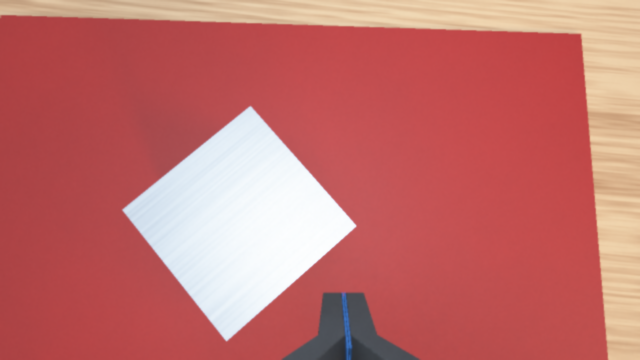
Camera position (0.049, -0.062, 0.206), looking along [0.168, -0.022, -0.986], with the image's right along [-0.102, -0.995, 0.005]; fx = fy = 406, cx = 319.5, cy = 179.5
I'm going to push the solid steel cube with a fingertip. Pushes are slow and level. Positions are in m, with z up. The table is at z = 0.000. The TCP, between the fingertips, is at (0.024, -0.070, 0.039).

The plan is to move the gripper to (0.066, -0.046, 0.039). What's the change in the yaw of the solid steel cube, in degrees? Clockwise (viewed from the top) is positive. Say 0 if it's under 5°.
-20

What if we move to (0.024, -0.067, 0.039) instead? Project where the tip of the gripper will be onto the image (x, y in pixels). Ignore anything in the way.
(336, 310)

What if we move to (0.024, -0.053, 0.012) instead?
(303, 305)

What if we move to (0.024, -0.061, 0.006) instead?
(321, 302)

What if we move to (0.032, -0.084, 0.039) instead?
(376, 286)

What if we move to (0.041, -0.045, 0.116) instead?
(241, 294)
